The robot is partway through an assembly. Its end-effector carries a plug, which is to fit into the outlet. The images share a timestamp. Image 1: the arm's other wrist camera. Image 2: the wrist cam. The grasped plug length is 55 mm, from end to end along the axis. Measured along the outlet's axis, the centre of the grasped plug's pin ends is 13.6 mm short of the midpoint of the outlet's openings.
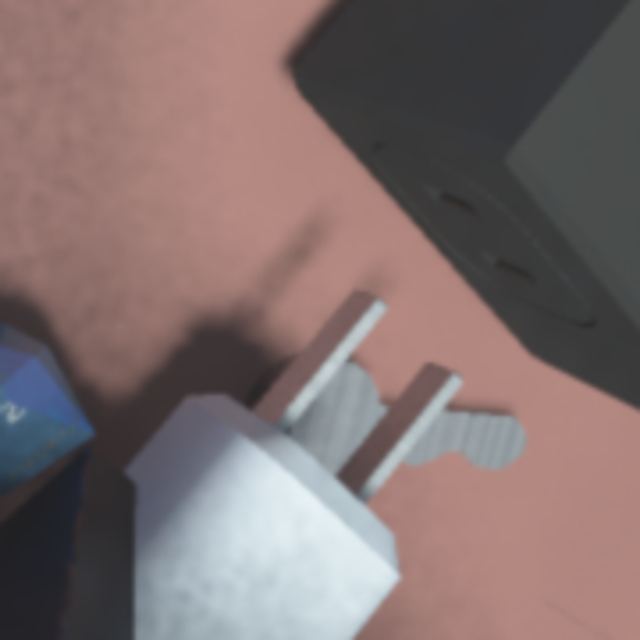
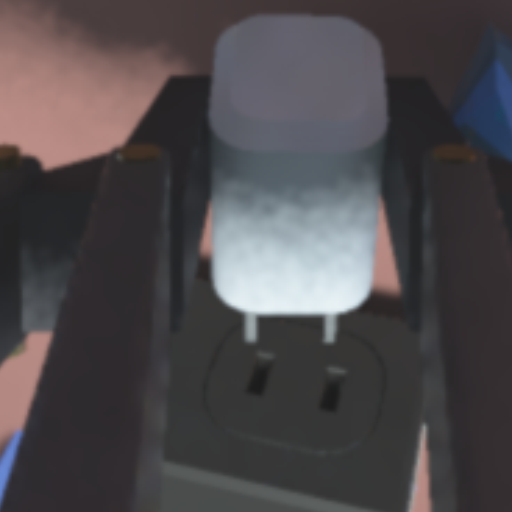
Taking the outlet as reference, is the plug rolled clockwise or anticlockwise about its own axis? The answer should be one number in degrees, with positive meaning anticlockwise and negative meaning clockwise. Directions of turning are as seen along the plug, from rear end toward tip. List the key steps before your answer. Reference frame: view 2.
Across its tip, its midline runs from (247, 325) to (333, 326)
Matched to the outlet, that would run from (248, 317) to (332, 335)
So it's rolled about 14° anticlockwise
Answer: +14
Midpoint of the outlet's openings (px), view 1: (480, 235)
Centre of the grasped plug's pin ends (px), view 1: (409, 333)
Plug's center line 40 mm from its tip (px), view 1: (175, 621)
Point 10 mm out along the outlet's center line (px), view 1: (426, 304)
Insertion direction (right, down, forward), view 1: [0.65, -0.75, 0.16]
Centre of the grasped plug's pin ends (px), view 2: (290, 326)
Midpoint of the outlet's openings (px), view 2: (295, 381)
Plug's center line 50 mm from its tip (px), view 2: (298, 94)
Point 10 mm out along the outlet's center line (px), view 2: (295, 343)
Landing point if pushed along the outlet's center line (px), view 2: (290, 378)
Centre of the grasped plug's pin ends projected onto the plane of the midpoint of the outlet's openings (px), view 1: (483, 240)

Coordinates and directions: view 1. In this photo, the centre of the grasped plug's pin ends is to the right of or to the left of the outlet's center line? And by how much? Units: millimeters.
Right, 0.5 mm
